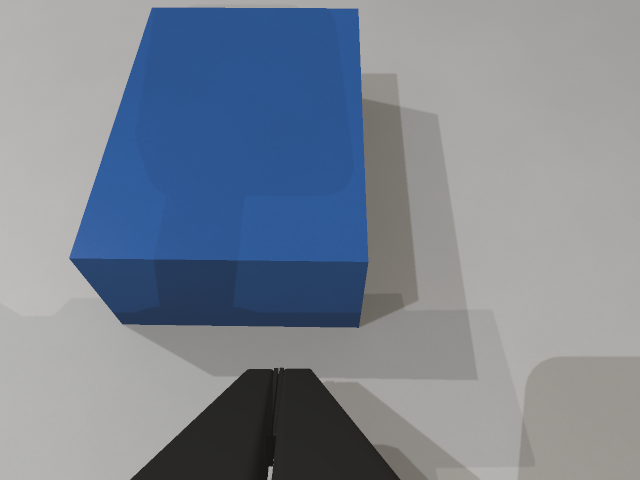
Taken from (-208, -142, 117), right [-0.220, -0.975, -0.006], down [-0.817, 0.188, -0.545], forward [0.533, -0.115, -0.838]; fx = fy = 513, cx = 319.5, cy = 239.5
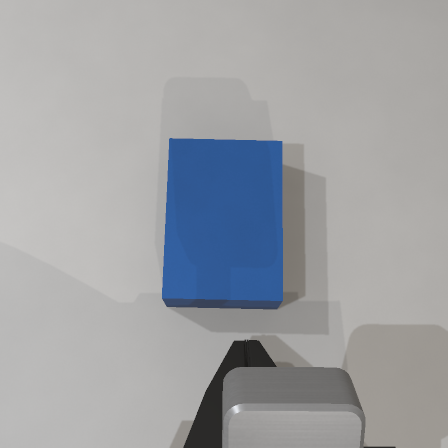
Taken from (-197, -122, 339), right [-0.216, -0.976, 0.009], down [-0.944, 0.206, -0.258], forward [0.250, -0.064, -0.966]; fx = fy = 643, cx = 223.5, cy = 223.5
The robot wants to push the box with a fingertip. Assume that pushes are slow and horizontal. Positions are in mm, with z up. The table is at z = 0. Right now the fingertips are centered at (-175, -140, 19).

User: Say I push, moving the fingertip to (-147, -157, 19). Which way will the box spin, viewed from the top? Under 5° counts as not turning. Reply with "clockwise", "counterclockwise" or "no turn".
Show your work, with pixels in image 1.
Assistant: The push goes from (279, 382) to (329, 243).
In image 1, it goes mostly up.
The center of mass is at (248, 156). Projected to the push's height, it's at (246, 147).
The push's line passes right of the center of mass.
Pushing up, right of the center of mass, turns it counterclockwise.
Answer: counterclockwise

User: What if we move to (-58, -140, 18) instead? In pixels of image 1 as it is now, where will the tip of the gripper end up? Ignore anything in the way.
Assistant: (213, 25)

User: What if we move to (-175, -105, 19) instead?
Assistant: (91, 424)
